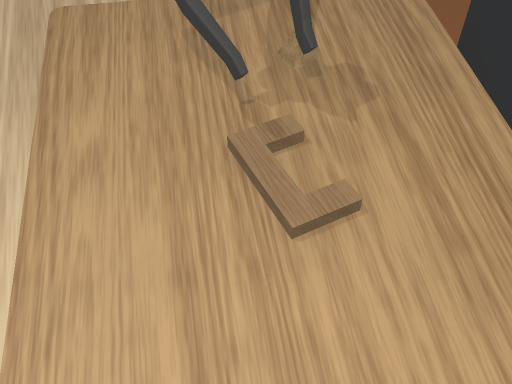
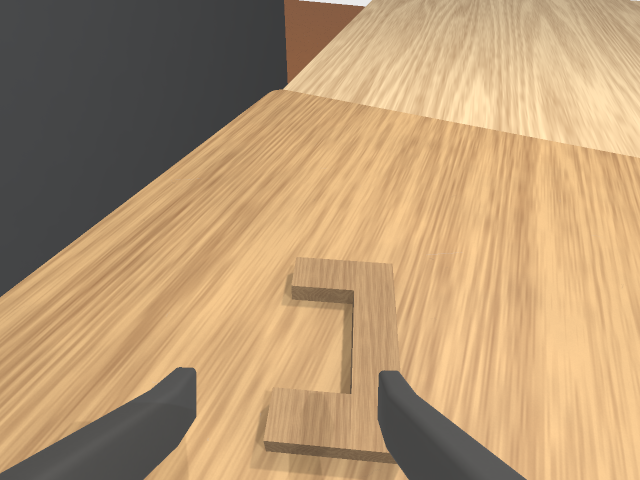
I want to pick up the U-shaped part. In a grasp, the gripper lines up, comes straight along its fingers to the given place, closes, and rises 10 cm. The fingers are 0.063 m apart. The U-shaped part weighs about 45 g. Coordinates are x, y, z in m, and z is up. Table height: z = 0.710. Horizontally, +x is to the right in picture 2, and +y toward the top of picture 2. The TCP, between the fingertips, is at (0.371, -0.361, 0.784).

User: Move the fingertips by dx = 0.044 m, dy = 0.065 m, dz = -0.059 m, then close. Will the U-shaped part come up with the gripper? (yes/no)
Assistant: yes

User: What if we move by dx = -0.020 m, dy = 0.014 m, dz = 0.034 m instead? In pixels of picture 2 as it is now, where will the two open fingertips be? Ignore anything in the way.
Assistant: (119, 300) and (322, 303)

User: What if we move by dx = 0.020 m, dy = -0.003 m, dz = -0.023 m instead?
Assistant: (259, 429) and (422, 432)

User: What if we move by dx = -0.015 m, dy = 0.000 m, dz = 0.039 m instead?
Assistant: (112, 331) and (341, 334)
